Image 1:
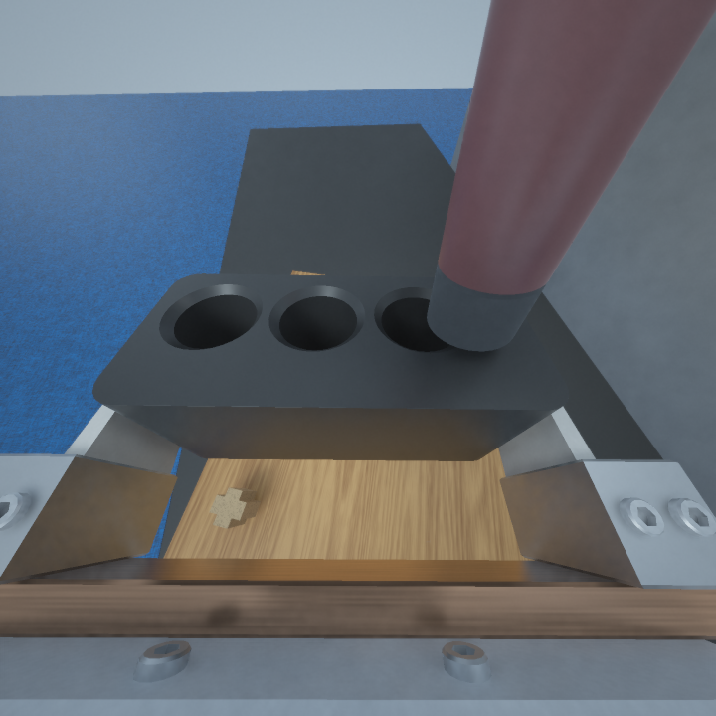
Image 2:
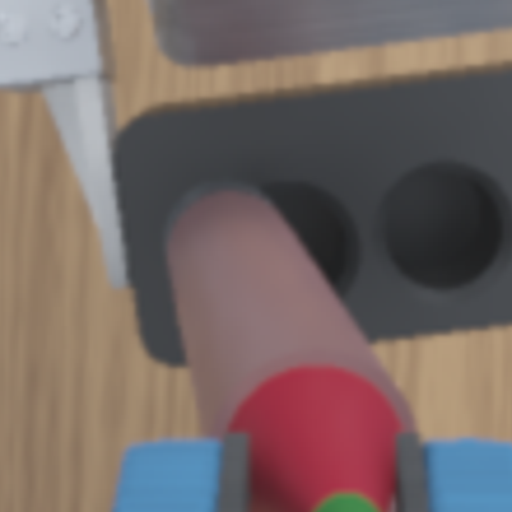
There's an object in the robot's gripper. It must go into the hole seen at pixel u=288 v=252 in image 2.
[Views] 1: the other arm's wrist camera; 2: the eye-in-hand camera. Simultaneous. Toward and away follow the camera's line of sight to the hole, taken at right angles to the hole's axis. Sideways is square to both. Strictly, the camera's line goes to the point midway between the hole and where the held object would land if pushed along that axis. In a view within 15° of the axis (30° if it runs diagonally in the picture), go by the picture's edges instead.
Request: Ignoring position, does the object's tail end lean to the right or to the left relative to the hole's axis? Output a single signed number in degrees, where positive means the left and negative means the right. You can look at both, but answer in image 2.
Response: -5
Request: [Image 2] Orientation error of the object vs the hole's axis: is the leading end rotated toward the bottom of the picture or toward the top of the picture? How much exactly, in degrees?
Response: up, 2 degrees
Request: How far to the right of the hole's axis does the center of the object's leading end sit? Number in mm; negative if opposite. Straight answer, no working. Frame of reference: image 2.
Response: -10
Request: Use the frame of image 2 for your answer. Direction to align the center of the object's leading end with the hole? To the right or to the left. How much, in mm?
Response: right, 10 mm
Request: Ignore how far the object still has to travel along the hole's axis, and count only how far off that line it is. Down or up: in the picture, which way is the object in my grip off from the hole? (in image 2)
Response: up
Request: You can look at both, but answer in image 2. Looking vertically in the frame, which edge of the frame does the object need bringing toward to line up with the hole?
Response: The bottom edge
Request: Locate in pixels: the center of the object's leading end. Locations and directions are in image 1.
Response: [468, 323]
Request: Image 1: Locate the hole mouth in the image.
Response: [421, 316]
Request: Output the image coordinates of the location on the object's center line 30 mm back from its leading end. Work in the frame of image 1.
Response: [538, 143]
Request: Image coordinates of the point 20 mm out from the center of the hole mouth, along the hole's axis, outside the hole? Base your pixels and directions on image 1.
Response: [448, 227]
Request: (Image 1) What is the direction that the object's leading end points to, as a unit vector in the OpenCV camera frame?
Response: [0.06, 0.64, 0.76]
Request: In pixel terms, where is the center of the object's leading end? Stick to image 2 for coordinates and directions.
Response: [224, 238]
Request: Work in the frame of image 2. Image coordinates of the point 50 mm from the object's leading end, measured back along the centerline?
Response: [251, 303]
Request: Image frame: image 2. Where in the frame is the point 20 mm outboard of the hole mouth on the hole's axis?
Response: [291, 272]
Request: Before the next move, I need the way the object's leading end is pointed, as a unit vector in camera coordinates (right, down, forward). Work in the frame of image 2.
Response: [-0.13, -0.21, 0.97]
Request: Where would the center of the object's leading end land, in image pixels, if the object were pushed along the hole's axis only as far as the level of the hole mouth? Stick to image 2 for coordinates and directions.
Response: [224, 237]
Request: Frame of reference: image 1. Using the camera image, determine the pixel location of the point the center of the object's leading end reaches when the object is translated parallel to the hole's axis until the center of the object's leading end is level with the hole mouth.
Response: [465, 327]
